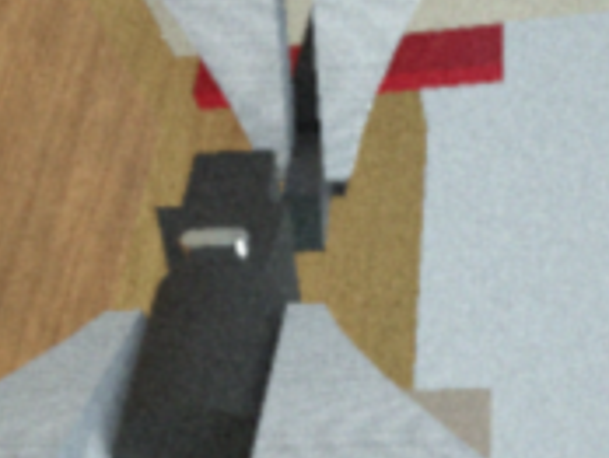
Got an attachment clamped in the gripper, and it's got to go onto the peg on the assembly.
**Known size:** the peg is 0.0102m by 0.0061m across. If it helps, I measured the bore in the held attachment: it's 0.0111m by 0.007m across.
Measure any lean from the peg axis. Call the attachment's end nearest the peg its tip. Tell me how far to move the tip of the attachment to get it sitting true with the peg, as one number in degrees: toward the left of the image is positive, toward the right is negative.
-4°

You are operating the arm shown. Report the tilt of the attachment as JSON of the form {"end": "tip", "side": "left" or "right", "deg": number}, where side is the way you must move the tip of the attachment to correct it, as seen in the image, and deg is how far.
{"end": "tip", "side": "right", "deg": 4}

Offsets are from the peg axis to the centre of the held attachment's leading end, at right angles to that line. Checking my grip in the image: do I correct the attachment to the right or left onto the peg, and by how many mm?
Right, 10 mm

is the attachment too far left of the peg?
yes

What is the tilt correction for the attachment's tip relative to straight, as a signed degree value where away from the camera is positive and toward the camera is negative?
+4°

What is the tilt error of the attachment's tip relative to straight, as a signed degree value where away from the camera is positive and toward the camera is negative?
-4°

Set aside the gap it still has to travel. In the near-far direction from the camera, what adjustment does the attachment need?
Move it farther from the camera.
